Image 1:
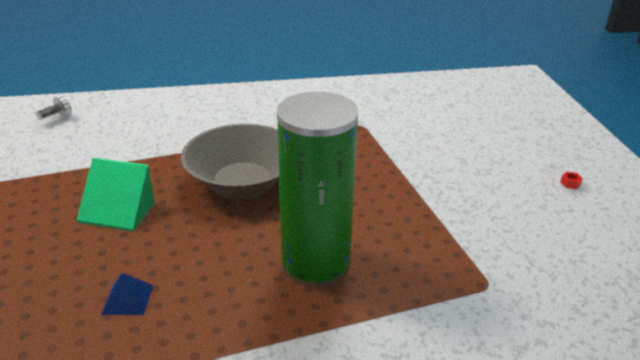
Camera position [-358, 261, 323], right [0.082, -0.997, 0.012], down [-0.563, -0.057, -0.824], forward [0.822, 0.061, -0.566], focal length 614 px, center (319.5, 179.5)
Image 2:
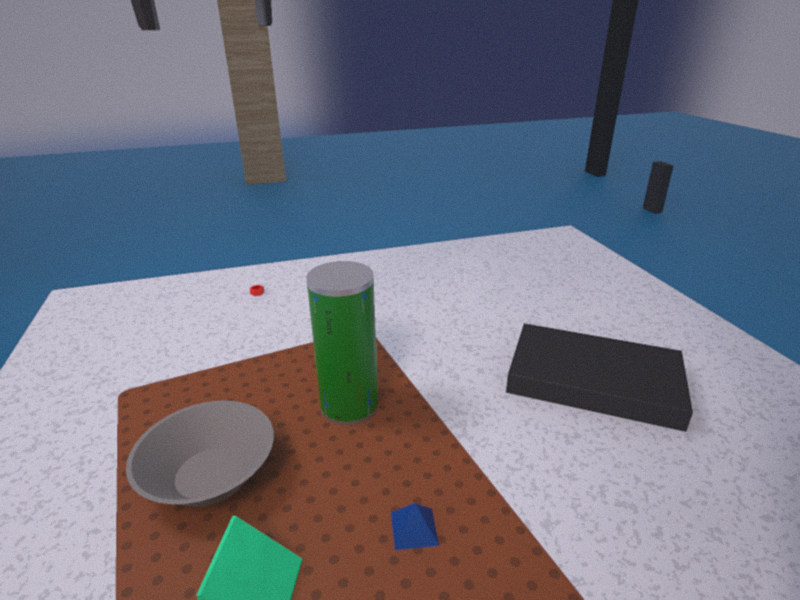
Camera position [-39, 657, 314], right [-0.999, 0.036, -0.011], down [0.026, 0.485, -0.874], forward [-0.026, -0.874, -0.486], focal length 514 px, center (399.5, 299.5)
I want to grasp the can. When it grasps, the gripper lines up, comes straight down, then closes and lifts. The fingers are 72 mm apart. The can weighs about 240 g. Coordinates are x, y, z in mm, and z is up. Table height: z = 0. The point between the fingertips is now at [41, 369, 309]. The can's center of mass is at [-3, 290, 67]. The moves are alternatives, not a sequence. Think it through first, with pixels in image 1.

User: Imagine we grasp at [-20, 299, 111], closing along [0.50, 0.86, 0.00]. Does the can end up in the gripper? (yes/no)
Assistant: Open fingertips: [258, 136] and [347, 170]
Their height above the table: 111 mm
Way in: clear.
The fingers overlap it by 23 mm from their tips.
They meet a corner or a slope.
That's too steep for friction to hold.
Answer: no

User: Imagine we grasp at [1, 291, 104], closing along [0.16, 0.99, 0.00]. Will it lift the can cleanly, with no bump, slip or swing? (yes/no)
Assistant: Open fingertips: [265, 137] and [367, 152]
Their height above the table: 104 mm
Way in: clear.
The fingers overlap it by 30 mm from their tips.
Width at the pads: 52 mm
Once gripped, the pads press on it about 5° from head-on.
Weight: about 240 g
Center of mass: [316, 193], 4 mm horizontally from the middle of where it's gripped
The pads can hold that.
Answer: yes

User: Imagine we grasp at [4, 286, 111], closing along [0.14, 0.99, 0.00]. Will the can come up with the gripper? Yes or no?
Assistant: Open fingertips: [272, 129] and [375, 142]
Their height above the table: 111 mm
Way in: clear.
The fingers overlap it by 23 mm from their tips.
Width at the pads: 51 mm
Once gripped, the pads press on it about 10° from head-on.
Weight: about 240 g
Center of mass: [316, 193], 7 mm horizontally from the middle of where it's gripped
The pads can hold that.
Answer: Yes

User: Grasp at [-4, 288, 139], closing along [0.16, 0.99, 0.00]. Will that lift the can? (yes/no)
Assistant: Open fingertips: [267, 96] and [376, 110]
Their height above the table: 139 mm
Way in: clear.
Between the pads: nothing. They close 5 mm short of it.
Answer: no

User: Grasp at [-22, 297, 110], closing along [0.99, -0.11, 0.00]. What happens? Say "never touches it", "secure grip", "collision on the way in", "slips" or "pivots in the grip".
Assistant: Open fingertips: [291, 187] and [314, 129]
Their height above the table: 110 mm
Way in: a finger hits the can at [312, 96].
Answer: collision on the way in

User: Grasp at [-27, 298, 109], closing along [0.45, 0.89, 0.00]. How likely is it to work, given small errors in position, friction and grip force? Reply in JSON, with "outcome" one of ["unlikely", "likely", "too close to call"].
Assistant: Open fingertips: [256, 144] and [350, 177]
Their height above the table: 109 mm
Way in: clear.
The fingers overlap it by 25 mm from their tips.
They meet a corner or a slope.
That's too steep for friction to hold.
Answer: {"outcome": "unlikely"}
